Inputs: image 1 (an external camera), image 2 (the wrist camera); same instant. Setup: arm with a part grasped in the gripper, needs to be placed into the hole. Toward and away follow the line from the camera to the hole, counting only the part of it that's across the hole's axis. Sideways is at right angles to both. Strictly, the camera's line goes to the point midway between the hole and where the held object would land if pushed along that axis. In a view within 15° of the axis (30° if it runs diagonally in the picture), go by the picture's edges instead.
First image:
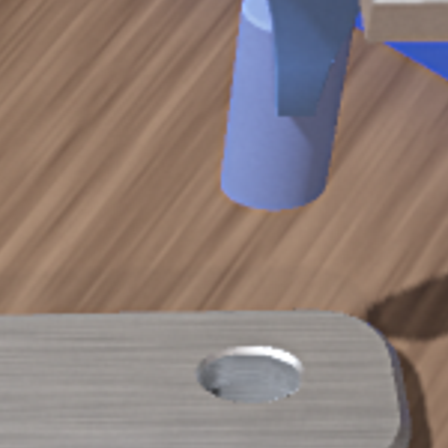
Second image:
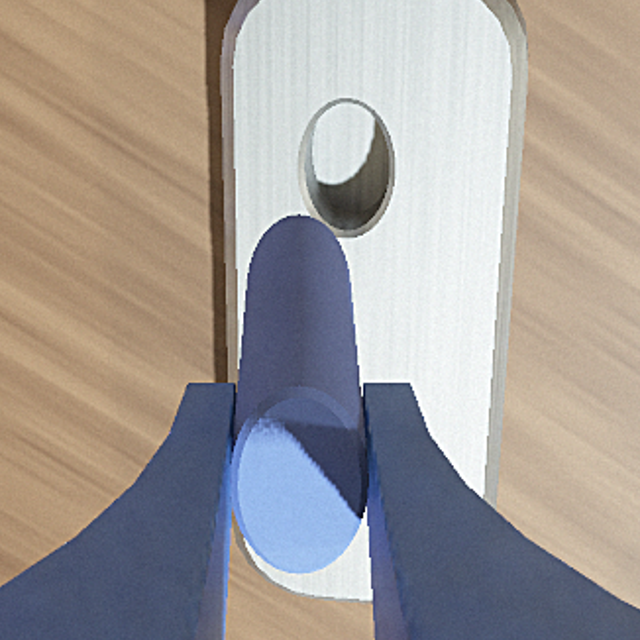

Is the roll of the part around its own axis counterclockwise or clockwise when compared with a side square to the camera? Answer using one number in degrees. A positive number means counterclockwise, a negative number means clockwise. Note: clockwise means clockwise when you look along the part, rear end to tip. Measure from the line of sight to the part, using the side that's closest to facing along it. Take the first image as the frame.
11.5

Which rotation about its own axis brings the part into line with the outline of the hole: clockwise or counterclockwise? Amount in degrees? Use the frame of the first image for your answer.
0.0 degrees

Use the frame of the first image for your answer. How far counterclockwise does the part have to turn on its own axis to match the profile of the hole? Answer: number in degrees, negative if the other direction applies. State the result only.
0.0

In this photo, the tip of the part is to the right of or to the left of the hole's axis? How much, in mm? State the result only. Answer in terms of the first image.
0.1 mm right

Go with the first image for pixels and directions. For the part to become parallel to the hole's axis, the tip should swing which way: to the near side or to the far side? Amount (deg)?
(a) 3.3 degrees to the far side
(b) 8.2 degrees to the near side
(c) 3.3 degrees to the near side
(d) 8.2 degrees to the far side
b

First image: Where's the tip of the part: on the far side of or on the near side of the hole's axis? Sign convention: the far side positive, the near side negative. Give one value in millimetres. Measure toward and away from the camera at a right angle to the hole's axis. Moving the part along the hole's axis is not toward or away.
-0.1
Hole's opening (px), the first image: [250, 374]
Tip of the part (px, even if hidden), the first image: [273, 185]
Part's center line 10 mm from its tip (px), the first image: [280, 133]
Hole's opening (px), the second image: [346, 169]
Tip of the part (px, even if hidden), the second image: [298, 290]
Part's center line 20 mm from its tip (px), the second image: [299, 395]
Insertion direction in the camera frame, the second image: [0.14, -0.45, 0.88]
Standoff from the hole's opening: 35.0 mm
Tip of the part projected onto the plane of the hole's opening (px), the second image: [347, 168]
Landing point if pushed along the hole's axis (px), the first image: [251, 374]
